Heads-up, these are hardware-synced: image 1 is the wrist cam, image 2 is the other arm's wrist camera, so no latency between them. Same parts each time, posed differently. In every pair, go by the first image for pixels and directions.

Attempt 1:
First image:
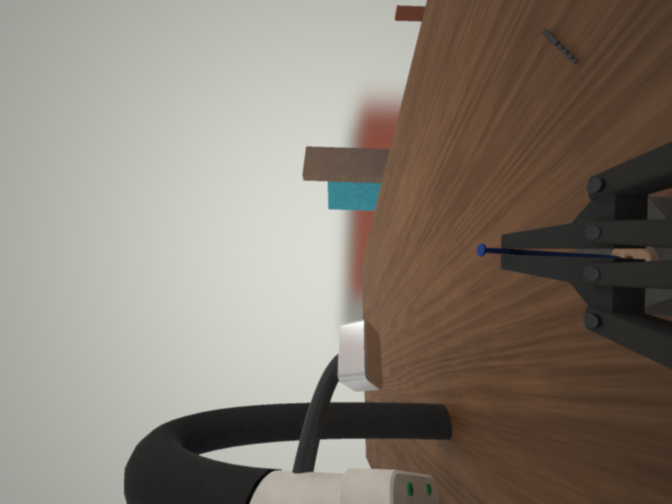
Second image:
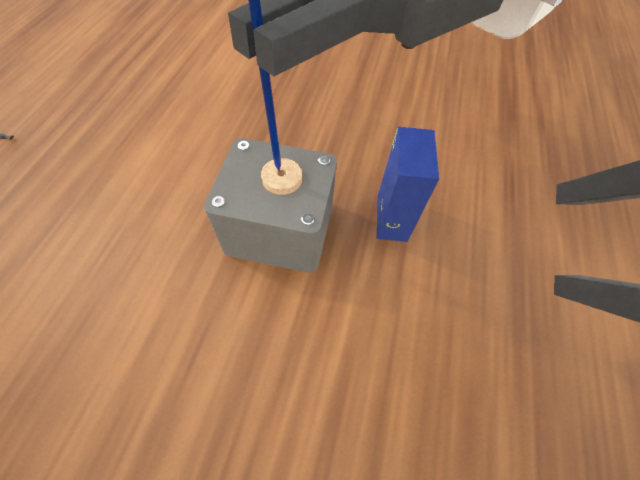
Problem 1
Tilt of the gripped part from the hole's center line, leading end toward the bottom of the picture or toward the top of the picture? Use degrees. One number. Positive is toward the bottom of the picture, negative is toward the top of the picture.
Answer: 2

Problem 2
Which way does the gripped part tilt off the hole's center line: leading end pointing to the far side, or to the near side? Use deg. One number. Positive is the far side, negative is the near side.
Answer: -1

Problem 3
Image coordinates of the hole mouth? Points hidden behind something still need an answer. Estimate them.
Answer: (628, 259)

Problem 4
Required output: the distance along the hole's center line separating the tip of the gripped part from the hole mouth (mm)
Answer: 1.2 mm

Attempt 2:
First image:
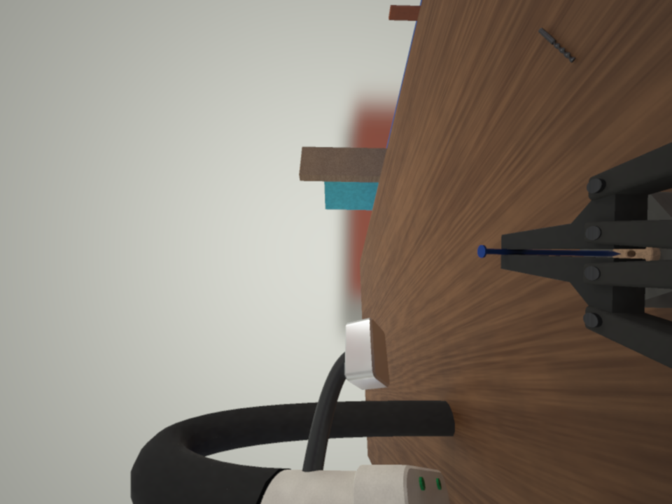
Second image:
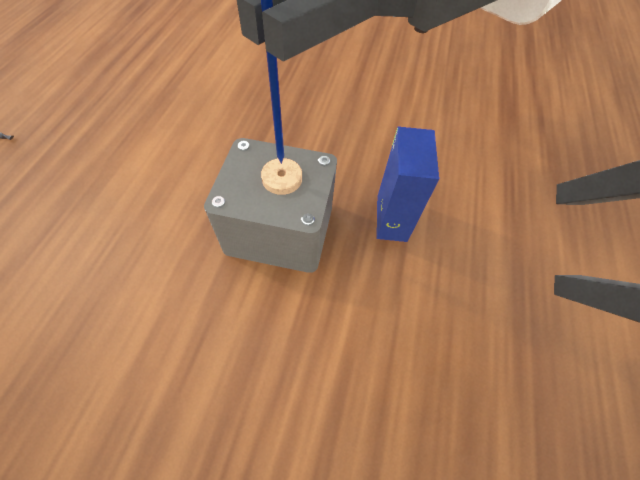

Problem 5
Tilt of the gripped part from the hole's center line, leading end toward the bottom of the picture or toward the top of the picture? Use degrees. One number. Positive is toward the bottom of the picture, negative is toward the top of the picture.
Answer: 0

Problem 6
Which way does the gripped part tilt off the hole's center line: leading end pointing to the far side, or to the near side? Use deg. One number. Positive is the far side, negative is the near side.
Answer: 0

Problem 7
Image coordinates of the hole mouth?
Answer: (630, 253)

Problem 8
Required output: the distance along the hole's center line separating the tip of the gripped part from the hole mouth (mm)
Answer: 5.3 mm

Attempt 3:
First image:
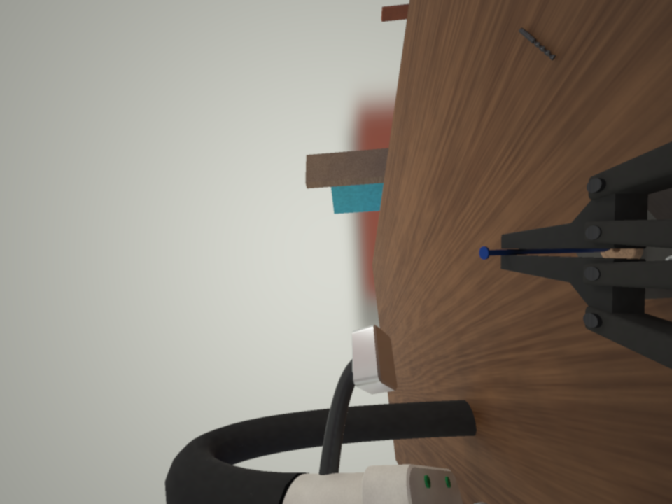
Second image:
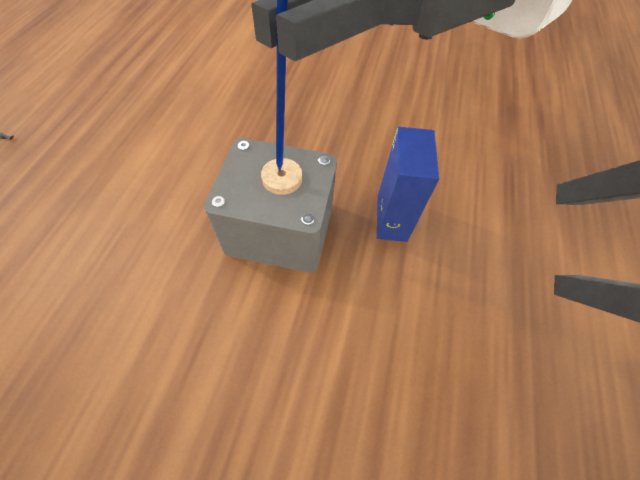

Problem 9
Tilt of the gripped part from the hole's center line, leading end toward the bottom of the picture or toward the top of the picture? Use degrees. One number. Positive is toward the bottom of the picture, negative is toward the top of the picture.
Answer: 2

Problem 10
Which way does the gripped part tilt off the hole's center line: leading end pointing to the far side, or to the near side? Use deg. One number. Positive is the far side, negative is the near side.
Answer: 8

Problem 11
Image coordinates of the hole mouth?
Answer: (615, 248)

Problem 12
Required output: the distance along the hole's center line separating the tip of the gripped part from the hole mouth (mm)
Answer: 1.6 mm

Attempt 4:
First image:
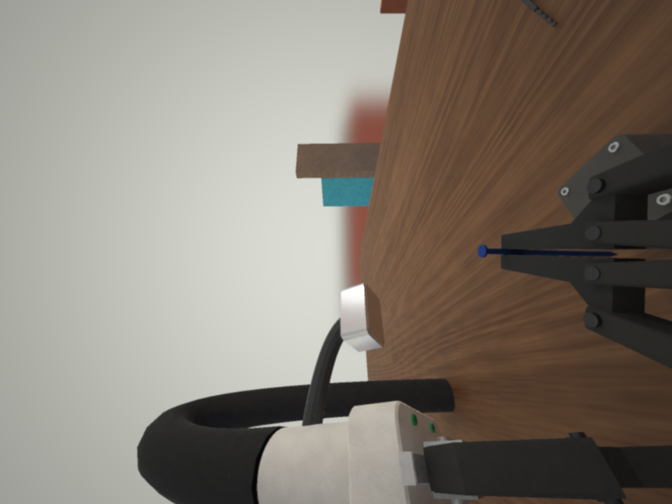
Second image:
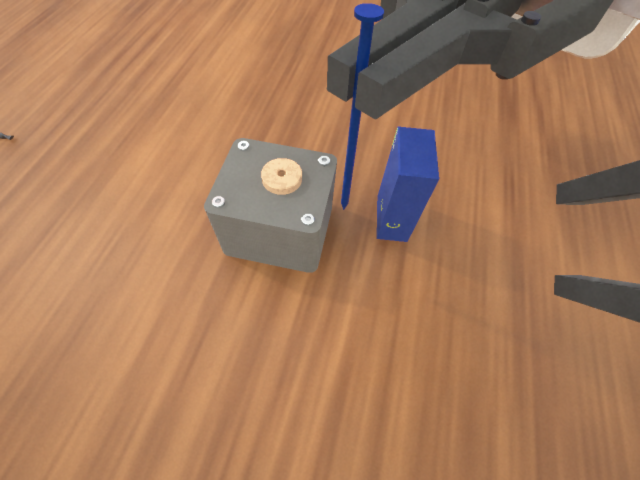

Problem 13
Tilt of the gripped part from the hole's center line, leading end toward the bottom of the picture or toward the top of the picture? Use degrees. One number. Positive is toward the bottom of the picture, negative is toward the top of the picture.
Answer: 2

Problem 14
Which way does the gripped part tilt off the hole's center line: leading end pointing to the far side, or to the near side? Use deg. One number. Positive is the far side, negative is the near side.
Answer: 1

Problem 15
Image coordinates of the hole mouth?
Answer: (608, 195)

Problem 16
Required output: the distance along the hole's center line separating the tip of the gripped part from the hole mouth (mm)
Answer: 0.2 mm

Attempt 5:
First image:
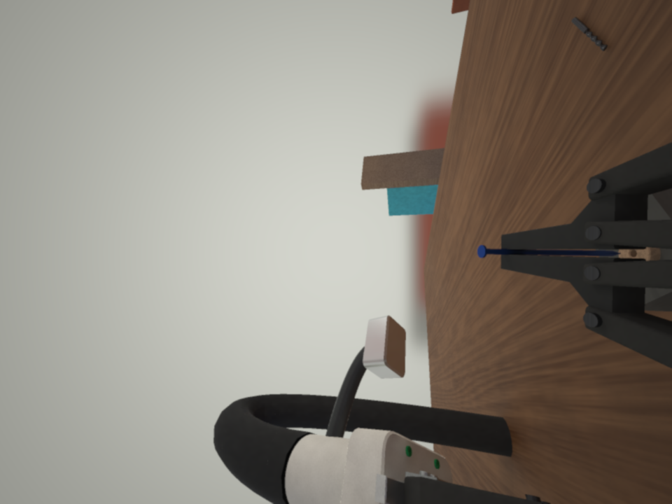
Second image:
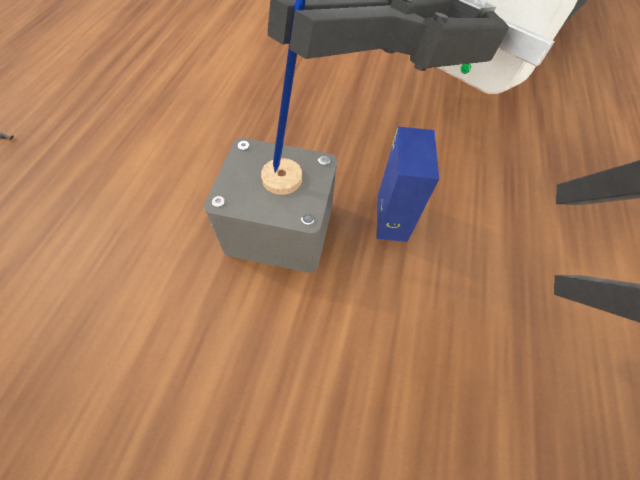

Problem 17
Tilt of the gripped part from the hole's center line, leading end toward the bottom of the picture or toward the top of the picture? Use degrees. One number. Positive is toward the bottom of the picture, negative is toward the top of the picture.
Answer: 1

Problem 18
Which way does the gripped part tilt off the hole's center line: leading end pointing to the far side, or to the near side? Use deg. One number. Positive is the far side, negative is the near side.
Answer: 16

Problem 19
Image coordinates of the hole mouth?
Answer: (632, 253)

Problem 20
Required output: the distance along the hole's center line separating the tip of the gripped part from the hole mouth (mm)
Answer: 2.4 mm
